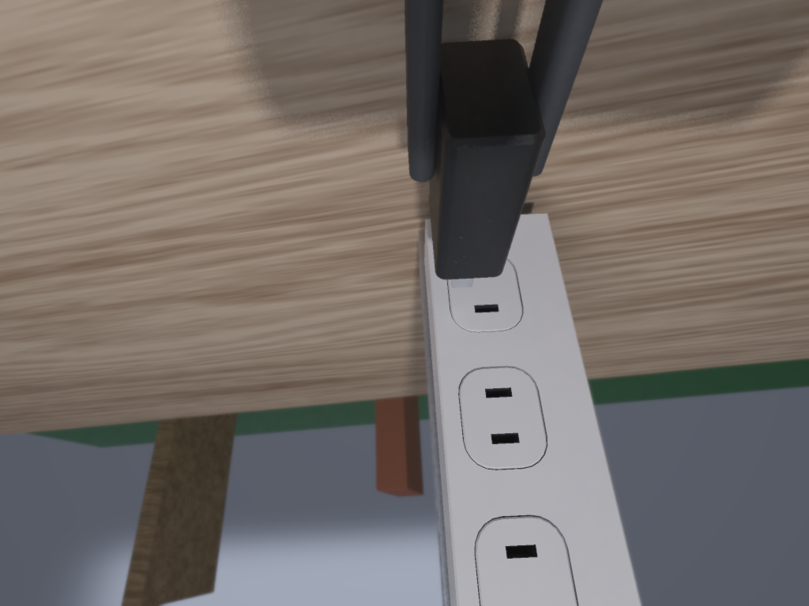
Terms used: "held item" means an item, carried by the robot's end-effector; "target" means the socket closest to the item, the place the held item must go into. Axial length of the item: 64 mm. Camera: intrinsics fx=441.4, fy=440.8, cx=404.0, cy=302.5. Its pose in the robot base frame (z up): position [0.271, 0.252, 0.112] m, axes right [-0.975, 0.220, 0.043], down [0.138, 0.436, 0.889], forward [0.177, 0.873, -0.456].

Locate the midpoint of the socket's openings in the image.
[484, 290]
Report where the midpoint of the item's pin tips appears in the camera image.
[459, 268]
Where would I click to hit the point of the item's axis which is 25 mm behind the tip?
[466, 217]
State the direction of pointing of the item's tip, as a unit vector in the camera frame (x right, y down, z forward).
[0.03, 0.45, 0.89]
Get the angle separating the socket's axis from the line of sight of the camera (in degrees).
30
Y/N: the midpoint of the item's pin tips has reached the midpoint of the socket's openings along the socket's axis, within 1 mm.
no
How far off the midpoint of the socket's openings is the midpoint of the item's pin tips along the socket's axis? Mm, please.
7.0 mm
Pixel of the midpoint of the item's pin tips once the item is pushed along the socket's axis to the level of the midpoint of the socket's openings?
[457, 279]
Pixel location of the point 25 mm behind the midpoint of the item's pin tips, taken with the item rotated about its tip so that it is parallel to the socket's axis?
[467, 217]
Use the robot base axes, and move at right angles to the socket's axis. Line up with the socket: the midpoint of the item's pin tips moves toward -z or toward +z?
+z
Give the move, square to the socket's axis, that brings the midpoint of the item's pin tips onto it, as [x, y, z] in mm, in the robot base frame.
[-7.8, 1.6, 4.7]
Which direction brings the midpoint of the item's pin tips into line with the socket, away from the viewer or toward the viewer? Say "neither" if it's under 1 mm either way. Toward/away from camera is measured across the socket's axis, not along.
toward
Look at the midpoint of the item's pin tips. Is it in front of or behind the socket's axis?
behind
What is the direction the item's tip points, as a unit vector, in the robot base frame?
[0.19, 0.98, 0.00]
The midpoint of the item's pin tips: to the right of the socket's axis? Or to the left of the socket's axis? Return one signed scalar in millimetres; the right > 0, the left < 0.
-9.0
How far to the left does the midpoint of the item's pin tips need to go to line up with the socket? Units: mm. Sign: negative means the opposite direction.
-9.0
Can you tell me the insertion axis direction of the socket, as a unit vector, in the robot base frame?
[0.20, 0.98, 0.00]
